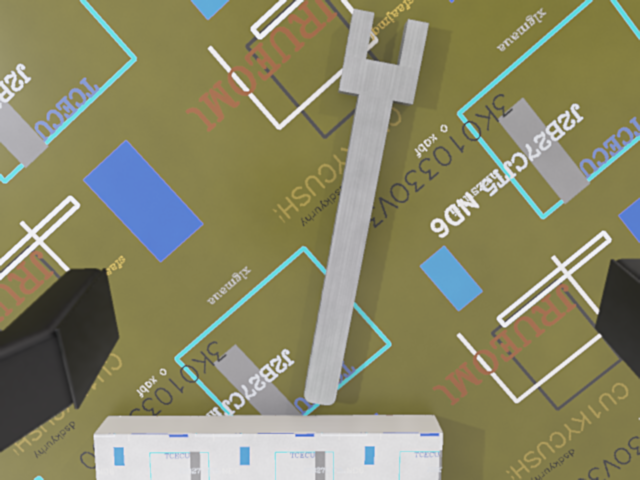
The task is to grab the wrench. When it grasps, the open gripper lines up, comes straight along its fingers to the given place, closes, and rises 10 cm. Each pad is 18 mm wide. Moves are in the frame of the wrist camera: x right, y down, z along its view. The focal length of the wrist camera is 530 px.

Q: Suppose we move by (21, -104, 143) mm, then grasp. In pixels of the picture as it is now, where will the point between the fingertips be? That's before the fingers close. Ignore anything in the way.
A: (380, 55)

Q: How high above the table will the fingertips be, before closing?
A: 11 mm

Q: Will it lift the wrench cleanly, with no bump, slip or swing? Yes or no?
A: No

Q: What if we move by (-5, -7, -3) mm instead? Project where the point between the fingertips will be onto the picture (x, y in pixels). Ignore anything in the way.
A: (335, 268)

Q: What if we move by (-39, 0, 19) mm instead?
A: (201, 290)

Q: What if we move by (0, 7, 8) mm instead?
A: (356, 326)

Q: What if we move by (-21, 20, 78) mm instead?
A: (286, 328)
